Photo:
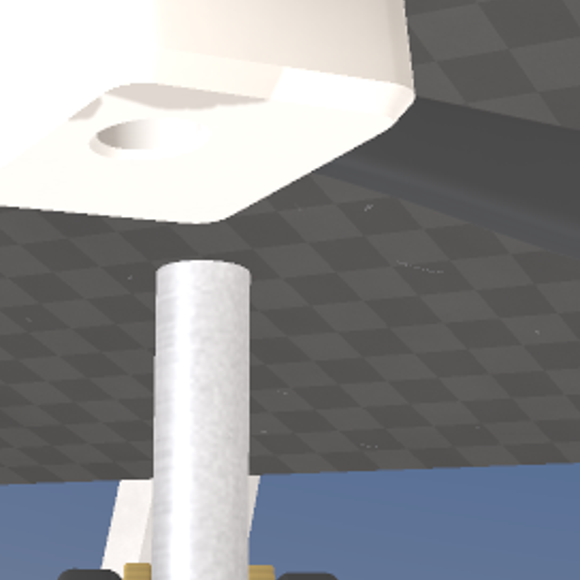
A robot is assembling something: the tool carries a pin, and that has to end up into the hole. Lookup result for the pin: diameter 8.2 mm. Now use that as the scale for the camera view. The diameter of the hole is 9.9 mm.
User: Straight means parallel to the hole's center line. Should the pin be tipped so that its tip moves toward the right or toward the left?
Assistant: Its tip should move toward the left.
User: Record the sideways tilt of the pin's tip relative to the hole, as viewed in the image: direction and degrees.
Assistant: Right, 6°
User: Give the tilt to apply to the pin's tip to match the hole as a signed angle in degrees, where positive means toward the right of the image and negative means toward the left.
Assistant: -6°
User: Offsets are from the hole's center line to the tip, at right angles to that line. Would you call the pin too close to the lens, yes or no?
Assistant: Yes
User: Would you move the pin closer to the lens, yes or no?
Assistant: No
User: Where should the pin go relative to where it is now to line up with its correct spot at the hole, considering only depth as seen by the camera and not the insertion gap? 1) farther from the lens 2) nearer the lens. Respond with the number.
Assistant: 1
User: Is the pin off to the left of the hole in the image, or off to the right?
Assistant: It's off to the right.
